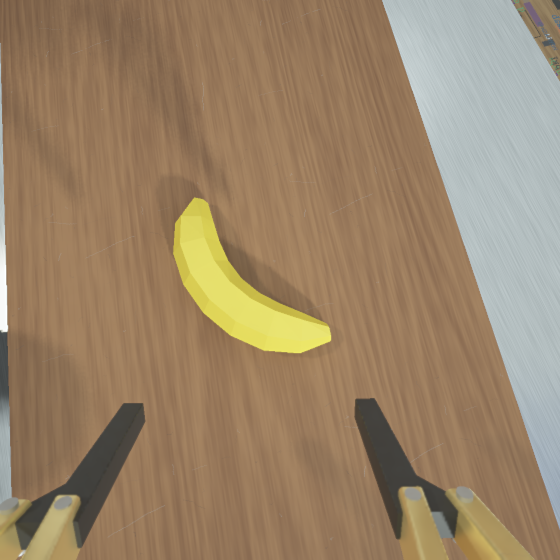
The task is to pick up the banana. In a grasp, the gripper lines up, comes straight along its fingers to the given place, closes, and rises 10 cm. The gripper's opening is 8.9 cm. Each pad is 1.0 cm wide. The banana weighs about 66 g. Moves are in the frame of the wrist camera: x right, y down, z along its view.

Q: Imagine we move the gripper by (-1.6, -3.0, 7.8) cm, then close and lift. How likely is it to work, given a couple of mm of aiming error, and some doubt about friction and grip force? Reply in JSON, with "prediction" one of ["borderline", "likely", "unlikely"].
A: {"prediction": "unlikely"}
